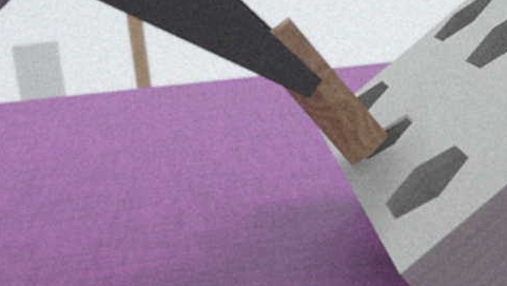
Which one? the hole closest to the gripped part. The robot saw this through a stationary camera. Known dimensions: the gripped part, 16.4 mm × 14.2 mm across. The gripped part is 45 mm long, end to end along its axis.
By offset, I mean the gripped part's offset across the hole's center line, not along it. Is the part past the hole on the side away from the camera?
Yes

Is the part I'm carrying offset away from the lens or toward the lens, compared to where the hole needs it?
It's offset away from the lens.

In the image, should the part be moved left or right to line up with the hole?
Right
